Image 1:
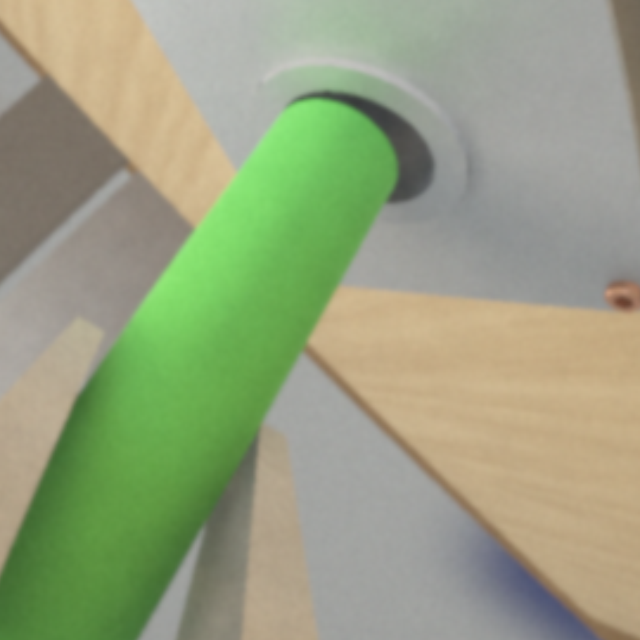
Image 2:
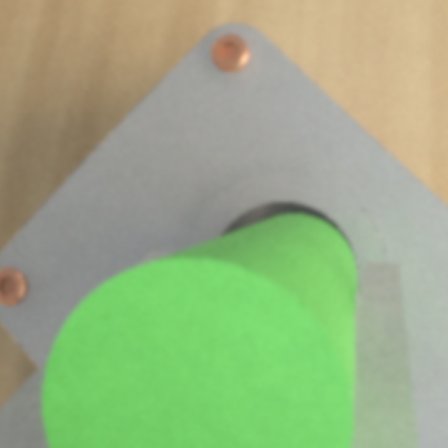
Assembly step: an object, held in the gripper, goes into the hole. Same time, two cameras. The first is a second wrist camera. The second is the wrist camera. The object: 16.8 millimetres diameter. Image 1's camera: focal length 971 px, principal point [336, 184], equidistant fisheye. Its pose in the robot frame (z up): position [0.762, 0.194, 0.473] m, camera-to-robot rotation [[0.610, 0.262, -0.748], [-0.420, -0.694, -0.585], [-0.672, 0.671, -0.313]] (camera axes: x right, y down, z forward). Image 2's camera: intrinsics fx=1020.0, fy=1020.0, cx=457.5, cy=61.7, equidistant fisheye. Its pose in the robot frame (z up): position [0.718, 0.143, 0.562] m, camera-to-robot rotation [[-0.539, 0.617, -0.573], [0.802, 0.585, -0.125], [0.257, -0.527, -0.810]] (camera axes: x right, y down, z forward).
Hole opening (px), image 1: [356, 150]
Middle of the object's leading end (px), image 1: [334, 155]
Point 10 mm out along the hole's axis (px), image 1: [328, 210]
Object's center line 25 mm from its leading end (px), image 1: [245, 294]
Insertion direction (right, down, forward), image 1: [0.35, -0.75, 0.56]
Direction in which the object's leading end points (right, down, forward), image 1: [0.38, -0.62, 0.68]
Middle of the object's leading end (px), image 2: [295, 275]
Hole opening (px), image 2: [282, 276]
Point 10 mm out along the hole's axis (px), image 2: [267, 271]
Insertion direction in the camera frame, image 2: [0.02, 0.26, 0.97]
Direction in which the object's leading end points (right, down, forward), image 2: [-0.10, 0.12, 0.99]
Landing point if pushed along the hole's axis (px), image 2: [298, 276]
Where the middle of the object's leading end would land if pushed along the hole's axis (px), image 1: [341, 140]
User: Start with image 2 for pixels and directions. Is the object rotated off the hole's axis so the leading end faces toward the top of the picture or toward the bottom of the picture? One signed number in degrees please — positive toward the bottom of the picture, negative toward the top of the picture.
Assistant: -8
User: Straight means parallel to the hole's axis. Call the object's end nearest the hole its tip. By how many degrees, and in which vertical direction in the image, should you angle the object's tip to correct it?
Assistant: 8° down
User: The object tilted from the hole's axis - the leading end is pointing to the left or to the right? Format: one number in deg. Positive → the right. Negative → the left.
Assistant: -6
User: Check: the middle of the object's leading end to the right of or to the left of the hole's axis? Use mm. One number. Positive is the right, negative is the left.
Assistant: +2.3
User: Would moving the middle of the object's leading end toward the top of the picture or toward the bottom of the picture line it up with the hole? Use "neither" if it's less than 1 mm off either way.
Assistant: neither
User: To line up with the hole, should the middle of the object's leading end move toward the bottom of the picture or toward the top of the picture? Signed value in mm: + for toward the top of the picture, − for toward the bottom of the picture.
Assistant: 0.0
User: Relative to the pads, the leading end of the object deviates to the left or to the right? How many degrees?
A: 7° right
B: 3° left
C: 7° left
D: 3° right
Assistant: C
